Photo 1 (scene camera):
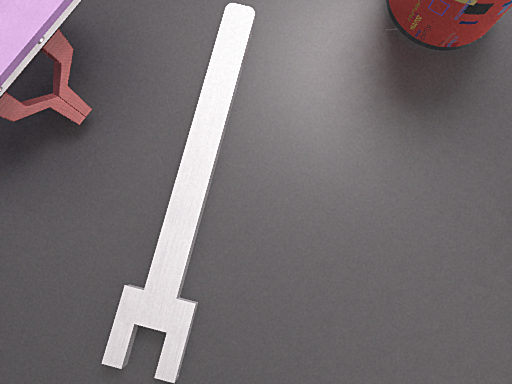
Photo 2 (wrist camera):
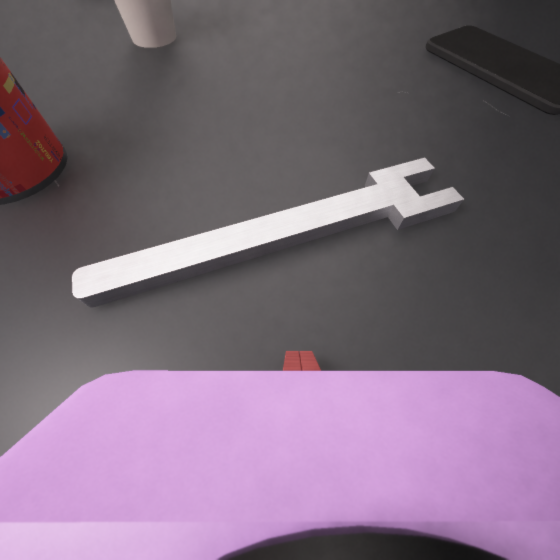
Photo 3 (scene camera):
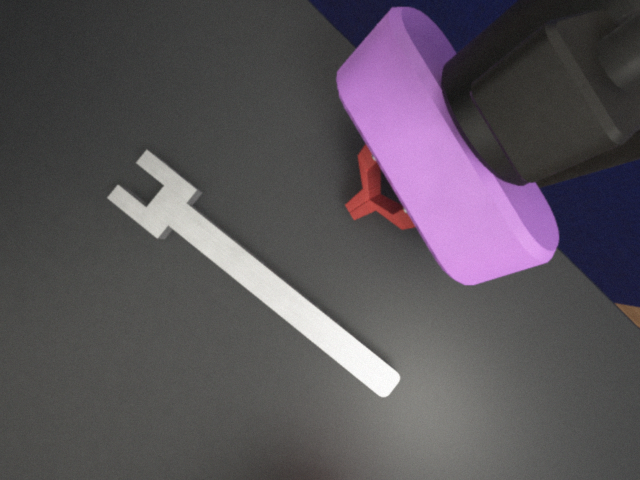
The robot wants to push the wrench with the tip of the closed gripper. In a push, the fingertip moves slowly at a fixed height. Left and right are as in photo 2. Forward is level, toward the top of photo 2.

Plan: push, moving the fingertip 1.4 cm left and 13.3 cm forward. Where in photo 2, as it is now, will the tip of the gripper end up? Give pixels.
[272, 171]

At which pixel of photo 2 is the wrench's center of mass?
[297, 225]

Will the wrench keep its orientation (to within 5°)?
No

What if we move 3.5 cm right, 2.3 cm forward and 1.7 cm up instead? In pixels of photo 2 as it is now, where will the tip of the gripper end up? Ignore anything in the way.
[375, 305]
